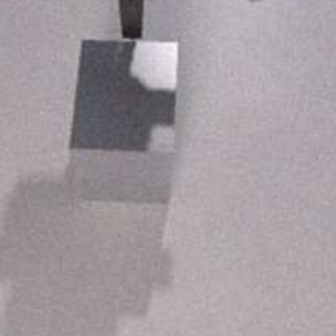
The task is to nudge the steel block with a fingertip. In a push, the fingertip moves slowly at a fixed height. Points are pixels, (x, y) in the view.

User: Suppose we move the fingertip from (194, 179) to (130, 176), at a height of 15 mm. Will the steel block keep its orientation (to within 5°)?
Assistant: No.
